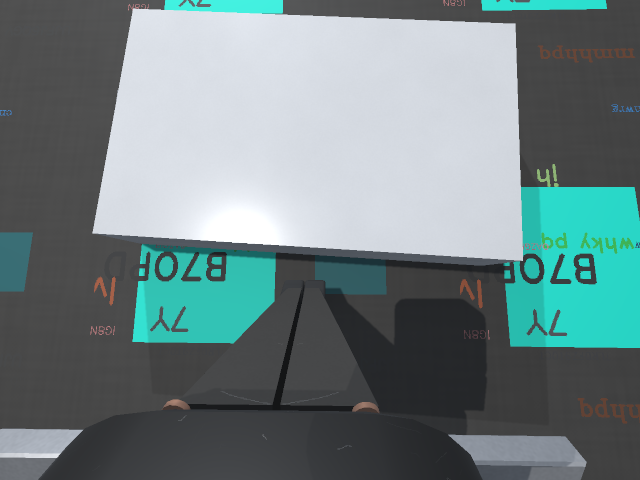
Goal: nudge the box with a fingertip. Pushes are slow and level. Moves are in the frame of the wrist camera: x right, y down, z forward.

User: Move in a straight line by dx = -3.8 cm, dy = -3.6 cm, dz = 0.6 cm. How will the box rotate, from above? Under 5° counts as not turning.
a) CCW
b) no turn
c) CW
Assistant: c
